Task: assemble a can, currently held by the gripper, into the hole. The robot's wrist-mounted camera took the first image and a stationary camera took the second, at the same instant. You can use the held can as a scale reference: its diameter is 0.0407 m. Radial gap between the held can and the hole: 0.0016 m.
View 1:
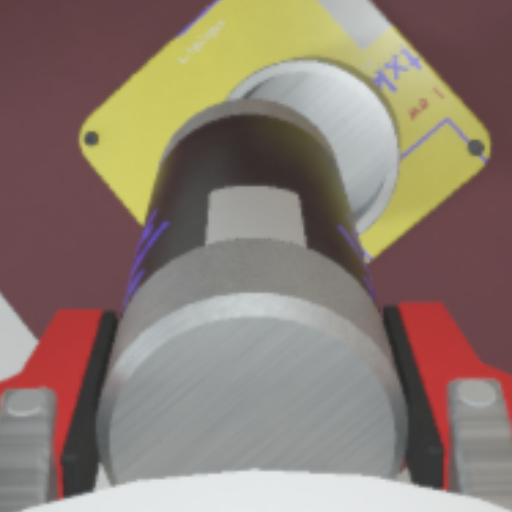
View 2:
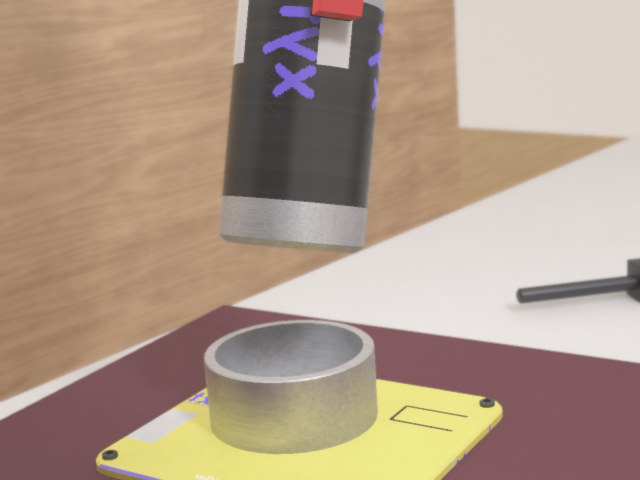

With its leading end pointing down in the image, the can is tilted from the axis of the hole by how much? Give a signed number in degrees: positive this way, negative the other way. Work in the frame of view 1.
-12.6

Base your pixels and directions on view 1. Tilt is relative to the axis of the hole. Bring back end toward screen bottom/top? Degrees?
Toward screen top, 12.6°

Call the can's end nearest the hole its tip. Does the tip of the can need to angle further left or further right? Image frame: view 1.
Further right

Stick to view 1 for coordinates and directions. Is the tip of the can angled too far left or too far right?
Too far left

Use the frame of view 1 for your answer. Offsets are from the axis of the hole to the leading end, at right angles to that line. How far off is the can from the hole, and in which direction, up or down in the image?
1.1 mm down

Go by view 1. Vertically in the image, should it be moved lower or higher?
Higher

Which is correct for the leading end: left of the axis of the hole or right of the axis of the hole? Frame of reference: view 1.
Left

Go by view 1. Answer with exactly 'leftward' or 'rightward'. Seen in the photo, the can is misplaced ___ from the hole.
leftward

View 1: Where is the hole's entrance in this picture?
[302, 156]

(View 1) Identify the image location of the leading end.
[248, 182]

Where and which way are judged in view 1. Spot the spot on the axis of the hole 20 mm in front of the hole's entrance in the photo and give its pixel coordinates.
[290, 169]

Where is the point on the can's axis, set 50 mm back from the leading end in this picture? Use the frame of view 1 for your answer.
[250, 302]

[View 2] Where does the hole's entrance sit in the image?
[288, 348]

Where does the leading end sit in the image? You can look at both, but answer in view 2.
[290, 247]

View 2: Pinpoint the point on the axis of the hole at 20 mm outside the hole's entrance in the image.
[283, 283]

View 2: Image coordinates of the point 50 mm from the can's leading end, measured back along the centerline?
[306, 68]

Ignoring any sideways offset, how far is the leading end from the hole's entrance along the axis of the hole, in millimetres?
32.8 mm

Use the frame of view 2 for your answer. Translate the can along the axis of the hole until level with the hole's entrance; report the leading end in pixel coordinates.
[299, 356]

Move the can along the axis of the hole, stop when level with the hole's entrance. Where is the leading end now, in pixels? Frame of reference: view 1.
[272, 159]
